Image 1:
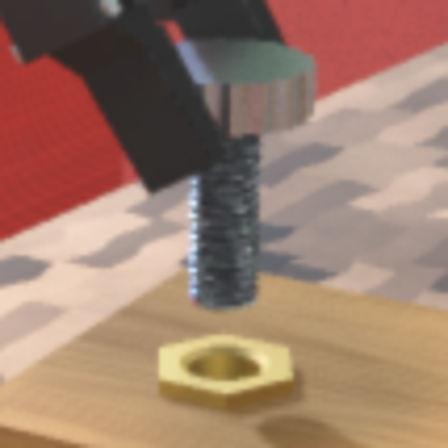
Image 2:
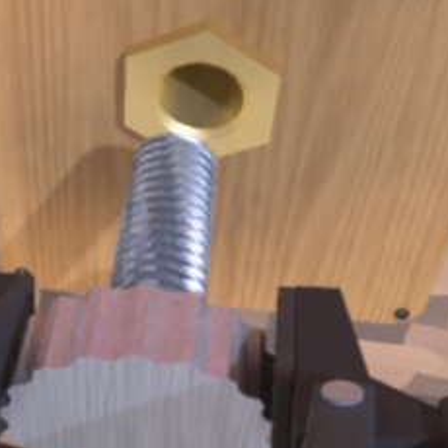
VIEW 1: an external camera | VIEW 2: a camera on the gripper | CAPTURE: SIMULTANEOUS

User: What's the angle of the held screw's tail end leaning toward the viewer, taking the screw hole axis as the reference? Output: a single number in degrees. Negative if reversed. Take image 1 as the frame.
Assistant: -1

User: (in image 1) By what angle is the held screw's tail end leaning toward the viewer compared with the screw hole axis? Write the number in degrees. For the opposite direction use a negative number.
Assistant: -1

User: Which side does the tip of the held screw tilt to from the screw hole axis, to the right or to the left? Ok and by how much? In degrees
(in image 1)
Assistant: 0 degrees

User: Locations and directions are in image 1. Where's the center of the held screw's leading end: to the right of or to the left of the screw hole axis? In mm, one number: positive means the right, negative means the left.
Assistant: -0.3

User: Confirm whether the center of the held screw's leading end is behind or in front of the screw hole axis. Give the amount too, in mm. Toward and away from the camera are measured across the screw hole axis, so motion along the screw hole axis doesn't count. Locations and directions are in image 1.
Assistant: 3.3 mm in front

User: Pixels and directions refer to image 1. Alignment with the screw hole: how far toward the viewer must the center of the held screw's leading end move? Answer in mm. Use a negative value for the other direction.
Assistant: -3.3
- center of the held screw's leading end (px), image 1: (223, 300)
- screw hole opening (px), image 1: (224, 362)
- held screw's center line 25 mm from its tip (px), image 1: (225, 194)
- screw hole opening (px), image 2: (200, 102)
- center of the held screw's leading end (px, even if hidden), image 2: (175, 161)
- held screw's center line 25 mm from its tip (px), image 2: (161, 265)
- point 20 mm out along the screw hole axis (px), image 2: (190, 171)
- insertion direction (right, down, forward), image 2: [0.02, -0.70, 0.71]
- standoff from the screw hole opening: 16.6 mm
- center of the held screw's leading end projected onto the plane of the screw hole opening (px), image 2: (184, 105)
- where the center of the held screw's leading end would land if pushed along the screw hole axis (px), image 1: (223, 368)

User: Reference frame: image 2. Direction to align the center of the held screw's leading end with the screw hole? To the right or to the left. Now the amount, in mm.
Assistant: 3.0 mm right
